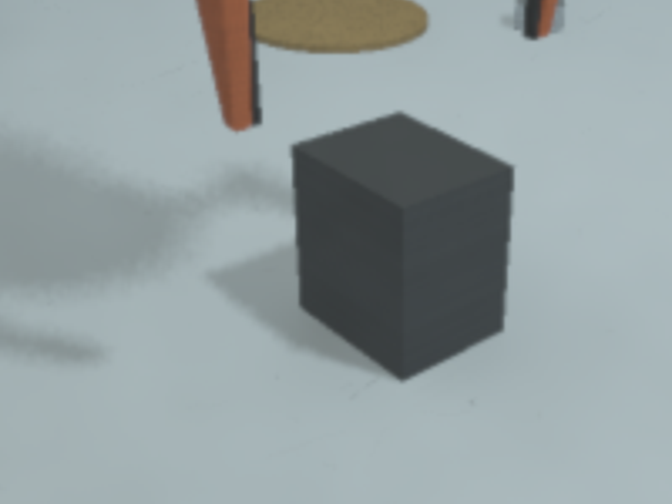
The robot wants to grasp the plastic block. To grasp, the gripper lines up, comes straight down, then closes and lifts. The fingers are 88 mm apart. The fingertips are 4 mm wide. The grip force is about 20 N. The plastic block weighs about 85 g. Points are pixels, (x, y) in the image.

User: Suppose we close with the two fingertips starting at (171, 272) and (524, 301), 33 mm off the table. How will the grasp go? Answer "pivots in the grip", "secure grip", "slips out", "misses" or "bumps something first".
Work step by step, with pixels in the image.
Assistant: Way in: clear.
Between the pads: nothing. They close 5 mm to the side of it.
Answer: misses
